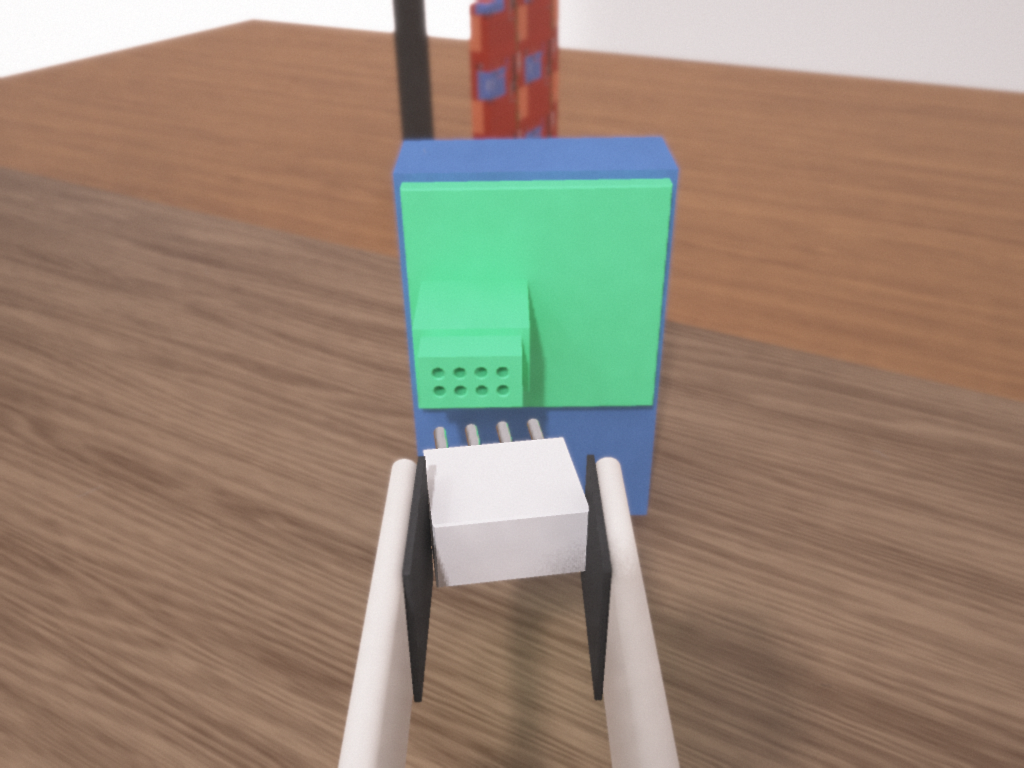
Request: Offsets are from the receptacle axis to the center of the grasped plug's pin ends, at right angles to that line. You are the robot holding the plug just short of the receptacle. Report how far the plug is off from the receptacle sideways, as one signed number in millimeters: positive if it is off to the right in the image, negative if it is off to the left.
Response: +4 mm
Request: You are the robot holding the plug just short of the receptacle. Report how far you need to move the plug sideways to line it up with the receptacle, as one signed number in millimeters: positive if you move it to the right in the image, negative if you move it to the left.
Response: -4 mm
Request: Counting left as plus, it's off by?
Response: -4 mm
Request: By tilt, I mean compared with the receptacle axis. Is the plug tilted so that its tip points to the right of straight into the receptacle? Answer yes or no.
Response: no
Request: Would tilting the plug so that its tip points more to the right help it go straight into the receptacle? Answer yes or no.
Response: yes
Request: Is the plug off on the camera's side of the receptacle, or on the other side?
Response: the camera's side
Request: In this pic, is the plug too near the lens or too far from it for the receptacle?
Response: Too near
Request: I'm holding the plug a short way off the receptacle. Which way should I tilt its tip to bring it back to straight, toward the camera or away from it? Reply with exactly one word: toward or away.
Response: toward
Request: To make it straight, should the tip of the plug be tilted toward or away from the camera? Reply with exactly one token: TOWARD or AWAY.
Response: TOWARD
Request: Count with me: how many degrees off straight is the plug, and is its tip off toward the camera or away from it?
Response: 3.0 degrees, away from the camera.
